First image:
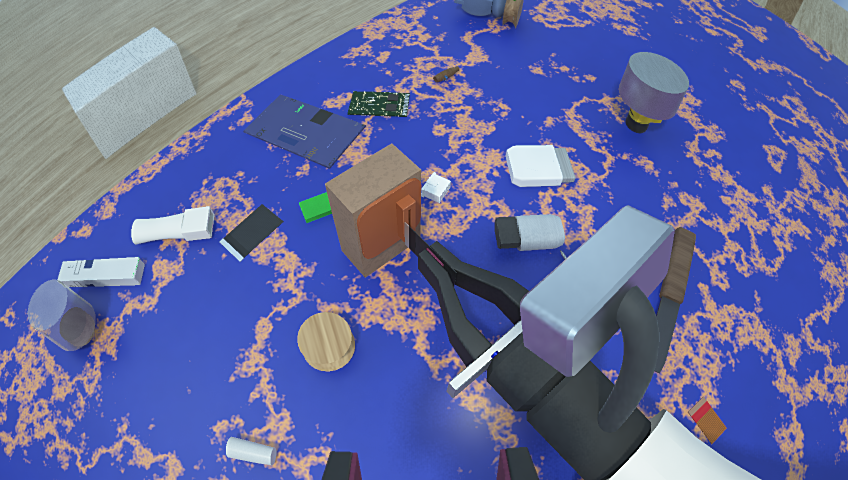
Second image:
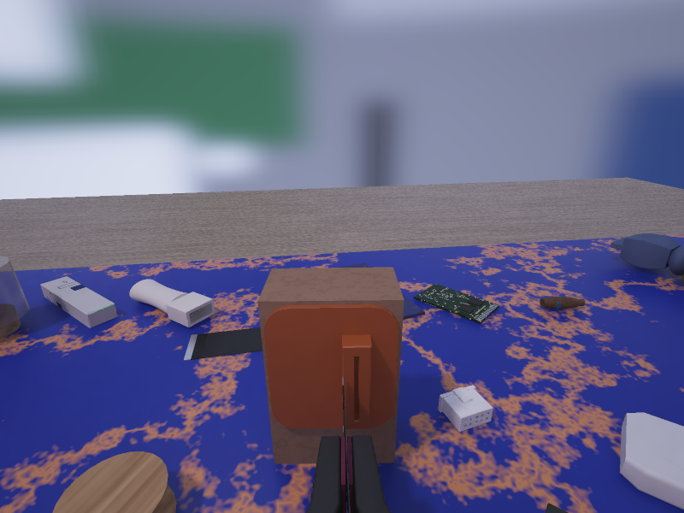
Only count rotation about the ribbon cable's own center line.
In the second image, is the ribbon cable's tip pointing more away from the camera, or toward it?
Away
